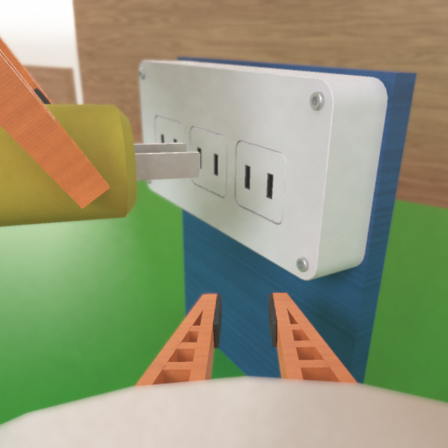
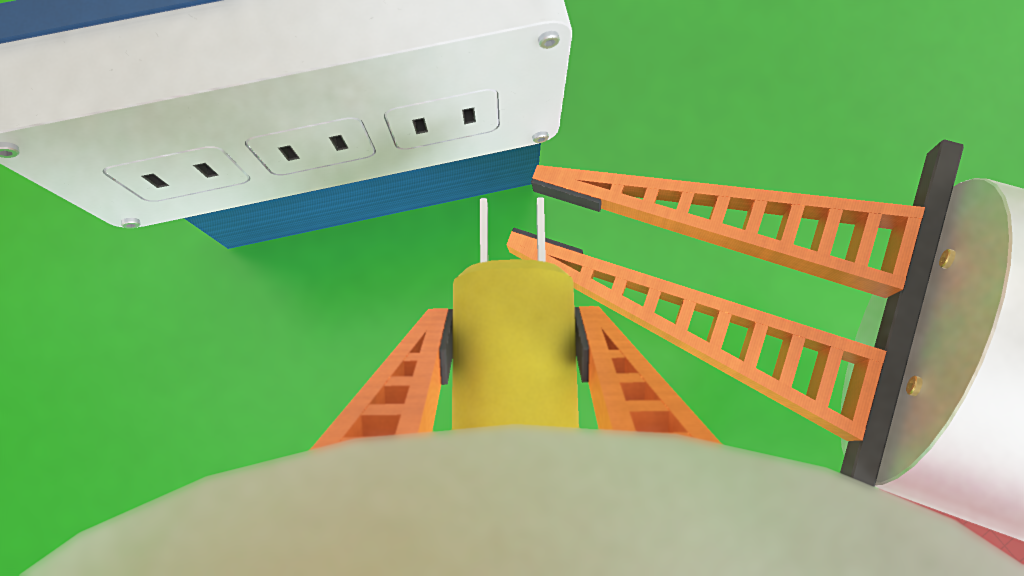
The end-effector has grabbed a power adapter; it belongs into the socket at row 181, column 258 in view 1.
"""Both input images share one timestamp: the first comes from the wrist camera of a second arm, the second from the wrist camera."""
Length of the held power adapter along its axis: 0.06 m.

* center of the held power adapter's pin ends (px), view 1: (193, 159)
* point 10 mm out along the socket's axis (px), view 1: (232, 185)
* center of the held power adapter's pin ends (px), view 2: (512, 202)
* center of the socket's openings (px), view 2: (444, 121)
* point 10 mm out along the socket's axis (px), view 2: (452, 156)
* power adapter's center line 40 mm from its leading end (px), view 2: (514, 378)
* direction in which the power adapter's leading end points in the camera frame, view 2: [-0.01, -0.97, 0.25]
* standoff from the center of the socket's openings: 29.6 mm
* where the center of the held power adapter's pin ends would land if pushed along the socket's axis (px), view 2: (484, 87)
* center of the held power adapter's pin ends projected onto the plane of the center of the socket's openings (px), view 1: (280, 149)

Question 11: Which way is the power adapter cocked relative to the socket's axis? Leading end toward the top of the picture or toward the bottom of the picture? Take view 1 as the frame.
down

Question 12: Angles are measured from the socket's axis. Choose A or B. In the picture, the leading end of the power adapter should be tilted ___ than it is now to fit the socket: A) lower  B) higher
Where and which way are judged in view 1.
B

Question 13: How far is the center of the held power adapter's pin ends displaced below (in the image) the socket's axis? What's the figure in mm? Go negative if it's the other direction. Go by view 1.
-8.7

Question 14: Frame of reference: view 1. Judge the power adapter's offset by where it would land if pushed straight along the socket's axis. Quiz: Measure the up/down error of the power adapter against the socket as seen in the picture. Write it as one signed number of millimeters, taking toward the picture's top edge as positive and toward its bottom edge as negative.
+8.7 mm

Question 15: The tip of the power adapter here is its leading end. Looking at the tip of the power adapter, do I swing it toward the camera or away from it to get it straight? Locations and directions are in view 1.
Away

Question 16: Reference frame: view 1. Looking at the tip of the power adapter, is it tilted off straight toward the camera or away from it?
Toward

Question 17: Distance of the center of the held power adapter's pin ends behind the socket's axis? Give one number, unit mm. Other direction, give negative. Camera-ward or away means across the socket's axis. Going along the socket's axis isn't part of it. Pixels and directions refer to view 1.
-13.8

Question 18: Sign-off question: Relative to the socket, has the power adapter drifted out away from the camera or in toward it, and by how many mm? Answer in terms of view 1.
In toward the camera, 13.8 mm

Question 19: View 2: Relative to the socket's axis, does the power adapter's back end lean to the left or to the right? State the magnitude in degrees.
left, 12 degrees

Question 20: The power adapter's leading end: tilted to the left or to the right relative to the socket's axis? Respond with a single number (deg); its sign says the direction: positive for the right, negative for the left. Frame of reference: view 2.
12

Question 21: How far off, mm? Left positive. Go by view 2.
-11.4 mm

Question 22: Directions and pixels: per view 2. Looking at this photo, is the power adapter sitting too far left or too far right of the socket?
It's sitting too far right.
